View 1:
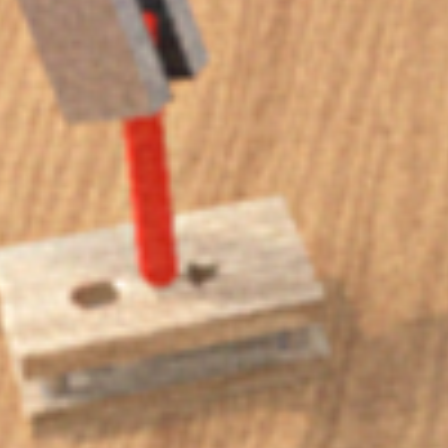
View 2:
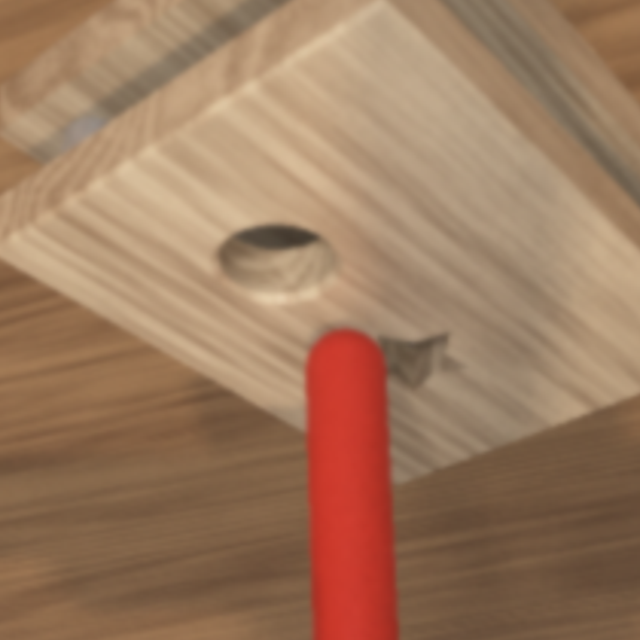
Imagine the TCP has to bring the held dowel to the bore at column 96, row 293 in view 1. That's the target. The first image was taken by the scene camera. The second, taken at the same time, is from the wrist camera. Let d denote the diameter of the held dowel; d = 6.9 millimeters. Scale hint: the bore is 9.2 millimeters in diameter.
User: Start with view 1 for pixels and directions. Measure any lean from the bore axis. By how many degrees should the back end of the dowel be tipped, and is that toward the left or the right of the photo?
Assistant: 2.1°, toward the left.
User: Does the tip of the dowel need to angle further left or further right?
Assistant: Further right
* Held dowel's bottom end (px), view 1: [160, 285]
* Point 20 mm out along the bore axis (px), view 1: [80, 190]
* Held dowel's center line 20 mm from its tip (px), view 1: [149, 182]
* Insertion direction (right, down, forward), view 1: [0.08, 0.87, 0.49]
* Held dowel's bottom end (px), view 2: [344, 334]
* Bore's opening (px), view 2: [277, 265]
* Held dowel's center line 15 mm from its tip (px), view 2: [350, 496]
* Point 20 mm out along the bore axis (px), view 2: [276, 495]
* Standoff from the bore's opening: 0.2 mm
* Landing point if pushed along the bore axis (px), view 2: [344, 332]
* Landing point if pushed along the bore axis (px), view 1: [160, 286]
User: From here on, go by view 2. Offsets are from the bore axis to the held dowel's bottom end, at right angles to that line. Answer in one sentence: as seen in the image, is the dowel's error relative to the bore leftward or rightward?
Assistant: Its error is rightward.
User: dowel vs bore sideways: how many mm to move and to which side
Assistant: 5.5 mm, left
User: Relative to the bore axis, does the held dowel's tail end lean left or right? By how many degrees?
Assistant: 1.1 degrees right
